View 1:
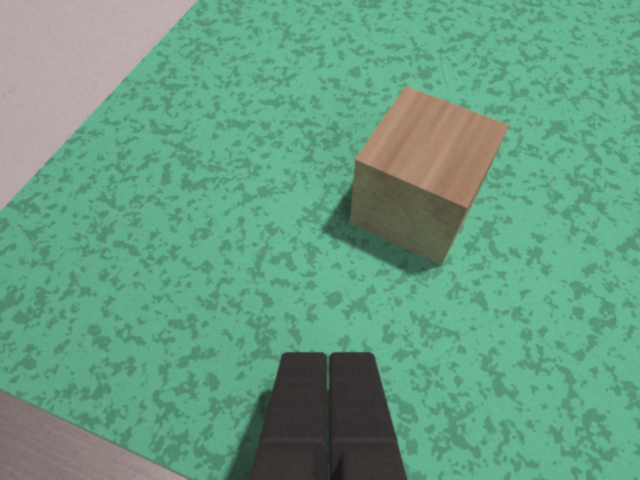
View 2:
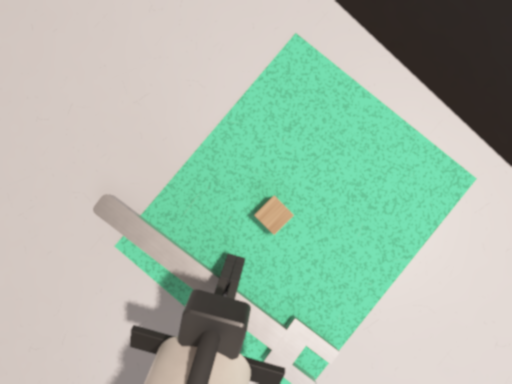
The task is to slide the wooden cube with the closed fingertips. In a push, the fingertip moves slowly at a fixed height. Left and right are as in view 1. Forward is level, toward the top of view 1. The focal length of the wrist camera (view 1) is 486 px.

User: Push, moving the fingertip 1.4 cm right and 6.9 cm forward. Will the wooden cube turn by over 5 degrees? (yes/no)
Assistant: yes
